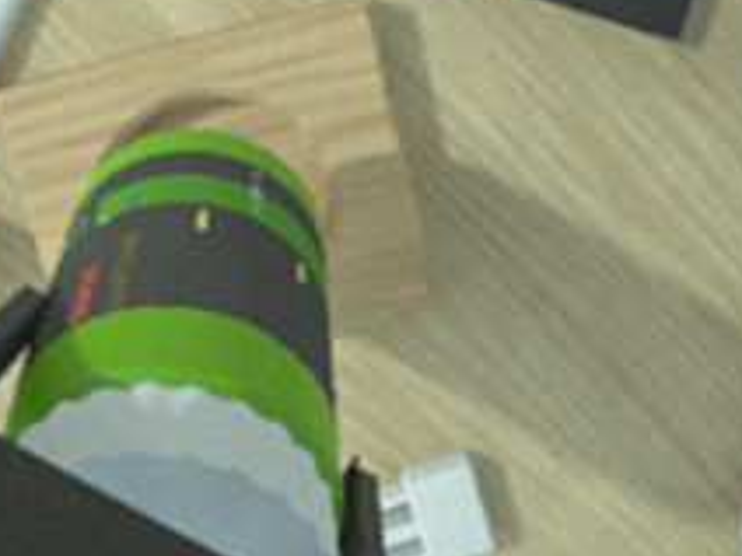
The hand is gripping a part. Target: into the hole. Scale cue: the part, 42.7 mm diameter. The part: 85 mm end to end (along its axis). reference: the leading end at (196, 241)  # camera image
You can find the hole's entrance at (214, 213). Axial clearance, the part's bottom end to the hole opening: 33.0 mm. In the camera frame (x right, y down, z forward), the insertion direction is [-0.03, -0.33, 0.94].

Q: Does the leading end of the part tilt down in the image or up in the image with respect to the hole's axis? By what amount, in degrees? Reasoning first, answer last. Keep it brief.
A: Leading end at (196, 241)
50 mm back along its center line: (175, 412)
If it were straight, that would be at (182, 338)
The difference has a component of 77.0 px down in the image
At about 7.11 px/mm, that's 77.0 / 7.11 = 10.8 mm
Its rear end leans asin(10.8 / 50) = 12° that way, so its leading end points up in the image
So: 12 deg up

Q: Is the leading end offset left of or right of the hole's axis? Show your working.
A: Leading end at (196, 241), hole at (214, 213)
Gap along the axis ≈ 33.0 mm
Pushed straight in, it lands at (203, 199)
Its miss has a component of 11.1 px left
Scale that way ≈ 5.1 px/mm
Offset = 11.1 / 5.1 = 2.2 mm
So: left

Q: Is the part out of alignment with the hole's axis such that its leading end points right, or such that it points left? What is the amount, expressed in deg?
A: 1 deg right

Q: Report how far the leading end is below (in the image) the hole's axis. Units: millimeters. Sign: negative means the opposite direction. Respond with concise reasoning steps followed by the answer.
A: Leading end at (196, 241), hole at (214, 213)
Gap along the axis ≈ 33.0 mm
Pushed straight in, it lands at (203, 199)
Its miss has a component of 14.1 px up in the image
Scale that way ≈ 4.96 px/mm
Offset = 14.1 / 4.96 = 2.8 mm
So: -2.8

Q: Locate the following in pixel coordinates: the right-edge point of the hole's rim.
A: (331, 212)

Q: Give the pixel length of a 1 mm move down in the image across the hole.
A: 4.9

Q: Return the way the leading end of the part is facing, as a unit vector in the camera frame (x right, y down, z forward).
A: [-0.01, -0.53, 0.85]

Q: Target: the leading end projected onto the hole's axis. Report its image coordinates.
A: (210, 257)
